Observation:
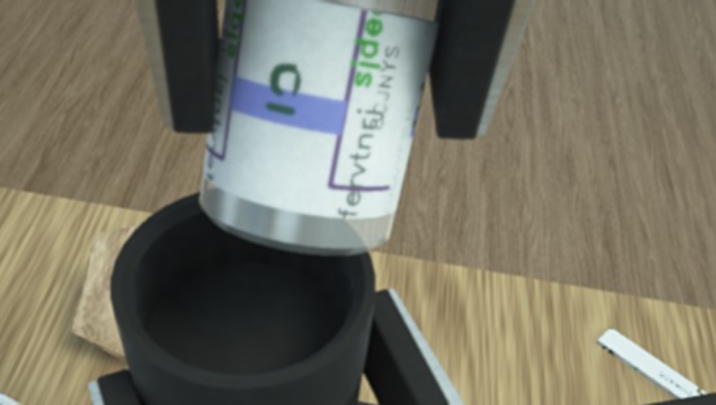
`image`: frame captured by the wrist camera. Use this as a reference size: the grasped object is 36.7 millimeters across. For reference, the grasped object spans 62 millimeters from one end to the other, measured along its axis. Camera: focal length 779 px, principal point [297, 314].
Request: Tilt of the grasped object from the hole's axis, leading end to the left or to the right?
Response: Left
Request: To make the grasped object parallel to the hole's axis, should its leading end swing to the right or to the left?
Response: Right
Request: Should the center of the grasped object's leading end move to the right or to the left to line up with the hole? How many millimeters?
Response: 9.9 mm left
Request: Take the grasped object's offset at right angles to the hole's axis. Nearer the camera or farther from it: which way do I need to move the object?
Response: Nearer the camera.
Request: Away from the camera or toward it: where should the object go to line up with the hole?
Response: Toward it
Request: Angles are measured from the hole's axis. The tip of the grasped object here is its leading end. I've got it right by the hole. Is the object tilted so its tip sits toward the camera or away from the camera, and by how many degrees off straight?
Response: Tip toward the camera, 29°
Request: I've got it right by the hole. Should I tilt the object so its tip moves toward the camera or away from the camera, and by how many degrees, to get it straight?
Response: Tip away from the camera, 29°
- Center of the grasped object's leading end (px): [293, 224]
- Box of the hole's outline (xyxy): [132, 198, 355, 369]
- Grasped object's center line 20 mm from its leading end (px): [312, 120]
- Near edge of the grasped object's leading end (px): [305, 253]
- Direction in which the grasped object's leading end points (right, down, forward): [-0.17, 0.91, 0.38]
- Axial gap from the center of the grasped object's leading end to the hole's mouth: 10.7 mm
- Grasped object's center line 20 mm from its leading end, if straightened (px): [296, 142]
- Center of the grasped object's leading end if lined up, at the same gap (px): [242, 239]
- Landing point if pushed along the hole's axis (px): [292, 261]
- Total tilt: 30 deg
